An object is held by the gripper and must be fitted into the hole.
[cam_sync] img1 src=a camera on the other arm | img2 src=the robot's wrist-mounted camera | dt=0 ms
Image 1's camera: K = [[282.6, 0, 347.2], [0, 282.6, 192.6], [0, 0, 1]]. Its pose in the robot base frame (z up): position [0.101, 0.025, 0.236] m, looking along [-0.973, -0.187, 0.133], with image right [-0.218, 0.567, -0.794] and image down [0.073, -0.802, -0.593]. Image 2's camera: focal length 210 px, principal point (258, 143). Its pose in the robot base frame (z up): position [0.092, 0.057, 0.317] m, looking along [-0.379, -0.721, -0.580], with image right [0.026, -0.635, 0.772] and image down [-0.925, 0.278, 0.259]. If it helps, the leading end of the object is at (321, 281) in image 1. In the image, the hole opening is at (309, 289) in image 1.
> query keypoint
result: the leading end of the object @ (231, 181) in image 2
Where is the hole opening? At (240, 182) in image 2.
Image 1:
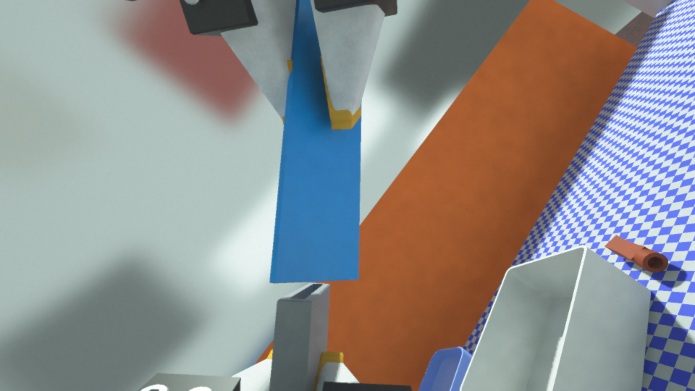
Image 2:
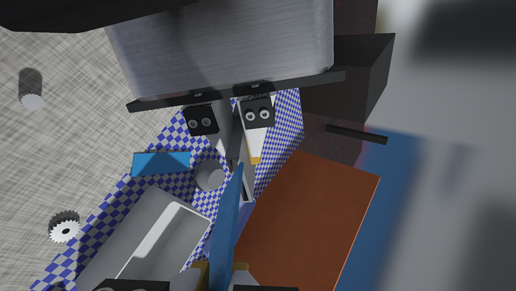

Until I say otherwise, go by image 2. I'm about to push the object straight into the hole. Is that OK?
No. Roll the object 34° counterclockwise, as seen from its back end. Shift the object 5.4 mm right and 3.2 mm to the far side. Then push it straight in.
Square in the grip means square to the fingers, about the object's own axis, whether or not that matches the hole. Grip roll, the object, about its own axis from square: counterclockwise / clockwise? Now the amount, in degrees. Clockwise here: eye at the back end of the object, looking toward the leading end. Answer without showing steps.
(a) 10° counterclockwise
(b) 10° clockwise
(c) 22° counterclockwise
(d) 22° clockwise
d
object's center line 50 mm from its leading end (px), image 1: (328, 125)
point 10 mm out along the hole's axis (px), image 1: (312, 256)
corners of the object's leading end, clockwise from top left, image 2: (240, 161), (244, 162), (223, 198), (220, 197)
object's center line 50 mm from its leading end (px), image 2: (215, 277)
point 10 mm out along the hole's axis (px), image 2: (238, 195)
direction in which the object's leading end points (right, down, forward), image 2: [0.03, -0.65, 0.76]
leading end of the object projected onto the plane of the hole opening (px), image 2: (231, 177)
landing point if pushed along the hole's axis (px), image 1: (320, 292)
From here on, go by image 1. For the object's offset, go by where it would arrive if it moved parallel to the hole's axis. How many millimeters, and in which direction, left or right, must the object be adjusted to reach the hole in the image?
3.2 mm, left
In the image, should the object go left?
Yes
